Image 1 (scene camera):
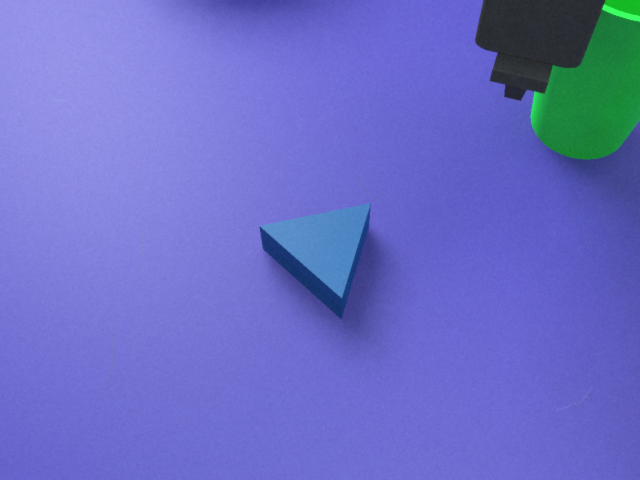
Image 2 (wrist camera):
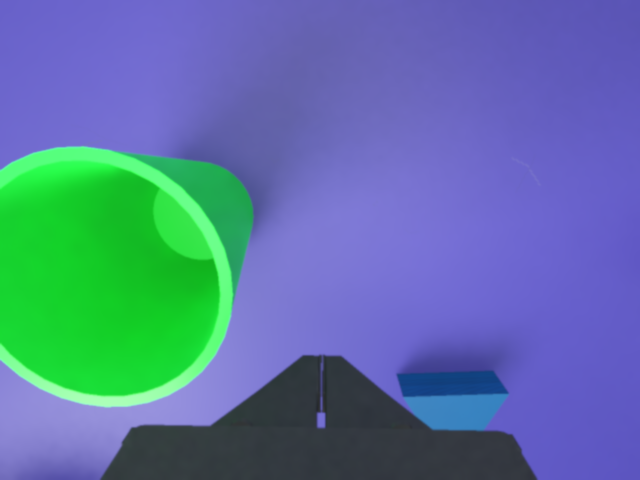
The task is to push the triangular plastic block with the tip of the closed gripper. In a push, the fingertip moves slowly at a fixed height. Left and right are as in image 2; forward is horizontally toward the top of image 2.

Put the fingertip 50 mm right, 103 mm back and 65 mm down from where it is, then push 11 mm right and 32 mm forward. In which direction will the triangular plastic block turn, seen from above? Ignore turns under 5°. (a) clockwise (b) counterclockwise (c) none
b
